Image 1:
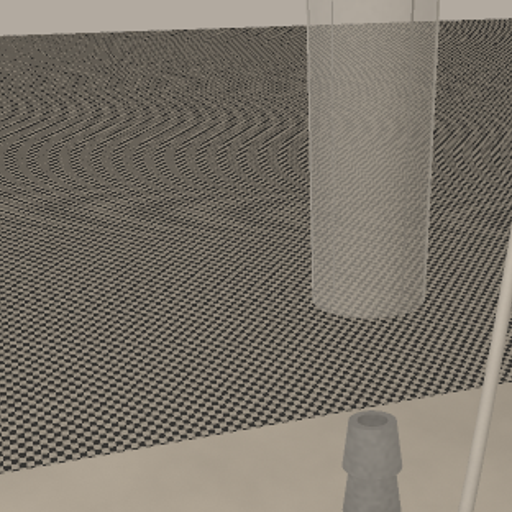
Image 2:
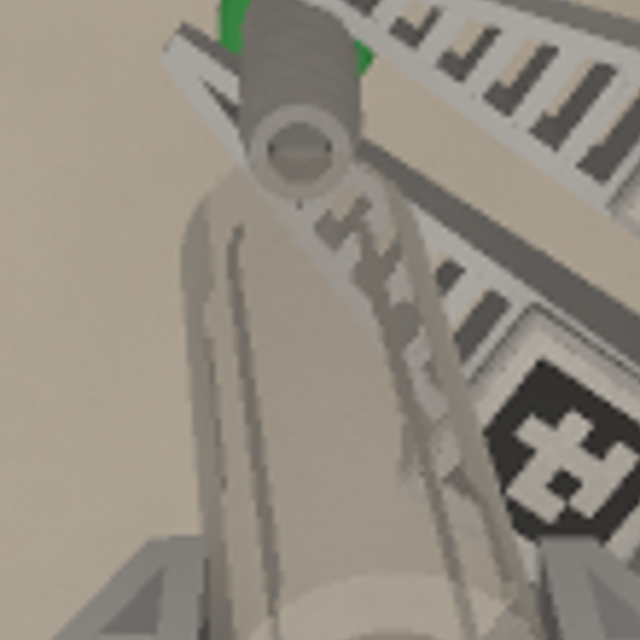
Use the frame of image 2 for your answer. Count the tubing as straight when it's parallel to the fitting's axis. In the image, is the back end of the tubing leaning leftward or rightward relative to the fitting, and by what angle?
Rightward, 4°

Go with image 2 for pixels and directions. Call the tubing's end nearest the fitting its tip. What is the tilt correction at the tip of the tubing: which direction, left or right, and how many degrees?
Right, 4°

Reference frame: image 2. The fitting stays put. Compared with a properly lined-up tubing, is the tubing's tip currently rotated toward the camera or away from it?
The tip is rotated 2° toward the camera.

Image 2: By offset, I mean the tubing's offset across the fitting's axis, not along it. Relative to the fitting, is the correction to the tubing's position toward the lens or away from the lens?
Toward the lens

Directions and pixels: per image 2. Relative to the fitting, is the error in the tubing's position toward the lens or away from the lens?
Away from the lens
